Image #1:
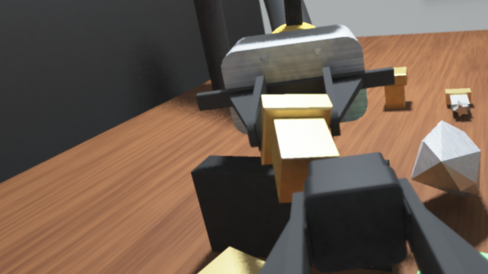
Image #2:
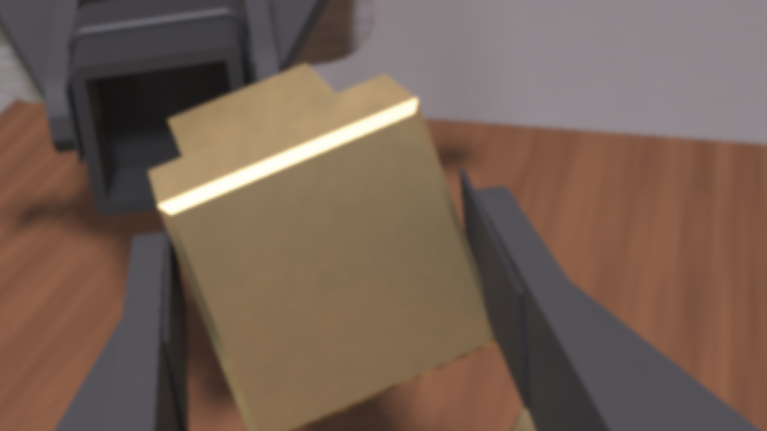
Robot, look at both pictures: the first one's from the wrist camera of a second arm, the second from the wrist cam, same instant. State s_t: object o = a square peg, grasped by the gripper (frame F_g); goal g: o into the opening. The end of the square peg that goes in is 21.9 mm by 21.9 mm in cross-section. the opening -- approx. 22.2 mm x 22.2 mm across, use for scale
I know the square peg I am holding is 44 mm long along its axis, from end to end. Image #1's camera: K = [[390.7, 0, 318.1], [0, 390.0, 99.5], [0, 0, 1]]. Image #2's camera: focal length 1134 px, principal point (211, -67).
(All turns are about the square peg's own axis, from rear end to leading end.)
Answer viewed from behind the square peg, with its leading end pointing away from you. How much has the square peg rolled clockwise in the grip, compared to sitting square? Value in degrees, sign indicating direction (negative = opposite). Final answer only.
-12
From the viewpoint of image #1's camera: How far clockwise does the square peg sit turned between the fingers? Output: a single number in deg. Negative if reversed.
12
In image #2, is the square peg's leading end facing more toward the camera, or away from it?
away
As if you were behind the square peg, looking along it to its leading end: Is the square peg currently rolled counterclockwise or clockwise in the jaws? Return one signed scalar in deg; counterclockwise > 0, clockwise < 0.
12
